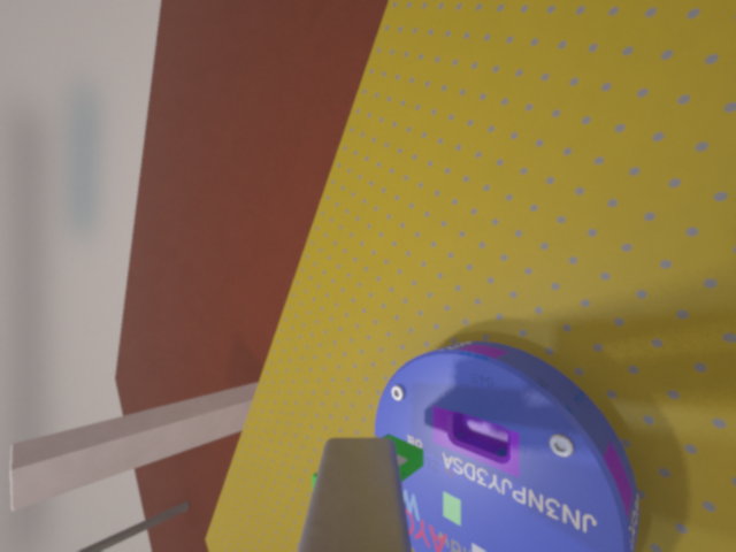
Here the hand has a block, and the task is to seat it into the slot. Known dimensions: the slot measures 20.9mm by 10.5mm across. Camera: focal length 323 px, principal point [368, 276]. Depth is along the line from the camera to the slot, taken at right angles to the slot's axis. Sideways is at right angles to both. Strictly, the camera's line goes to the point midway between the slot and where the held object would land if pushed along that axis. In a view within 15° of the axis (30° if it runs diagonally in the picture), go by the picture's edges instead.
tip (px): [405, 449]
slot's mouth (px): [476, 435]
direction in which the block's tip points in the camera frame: [0.70, 0.00, 0.72]
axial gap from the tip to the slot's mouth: 14.6 mm
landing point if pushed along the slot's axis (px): [427, 435]
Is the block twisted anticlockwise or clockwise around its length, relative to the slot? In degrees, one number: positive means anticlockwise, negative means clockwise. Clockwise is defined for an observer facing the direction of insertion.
0
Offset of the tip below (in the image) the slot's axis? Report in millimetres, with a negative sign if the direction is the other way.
-9.5
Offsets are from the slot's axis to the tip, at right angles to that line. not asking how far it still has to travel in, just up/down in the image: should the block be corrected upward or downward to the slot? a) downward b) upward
a
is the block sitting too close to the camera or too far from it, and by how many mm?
too far from the camera, 20.1 mm
